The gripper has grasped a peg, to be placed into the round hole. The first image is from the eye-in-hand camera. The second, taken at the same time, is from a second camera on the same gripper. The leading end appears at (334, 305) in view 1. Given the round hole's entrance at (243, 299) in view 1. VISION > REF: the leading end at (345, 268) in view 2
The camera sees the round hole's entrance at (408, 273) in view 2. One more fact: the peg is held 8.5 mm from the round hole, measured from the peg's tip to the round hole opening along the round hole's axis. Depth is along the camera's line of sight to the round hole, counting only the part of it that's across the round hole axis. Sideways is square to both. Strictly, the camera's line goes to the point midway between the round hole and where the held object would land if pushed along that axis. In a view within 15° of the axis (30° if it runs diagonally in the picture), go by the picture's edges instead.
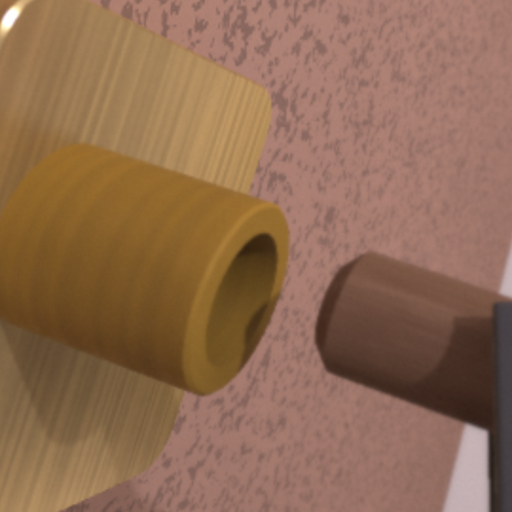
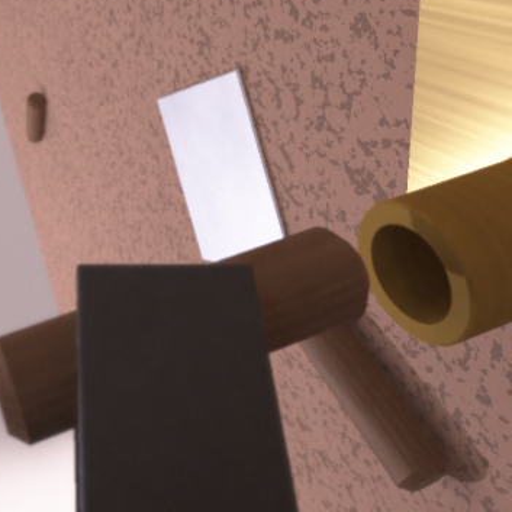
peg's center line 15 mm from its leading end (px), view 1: (471, 353)
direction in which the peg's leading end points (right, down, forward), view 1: [-0.94, -0.29, 0.20]
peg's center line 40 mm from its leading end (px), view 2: (67, 370)
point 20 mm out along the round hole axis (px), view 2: (279, 321)
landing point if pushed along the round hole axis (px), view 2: (398, 249)
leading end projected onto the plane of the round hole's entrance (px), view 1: (260, 279)
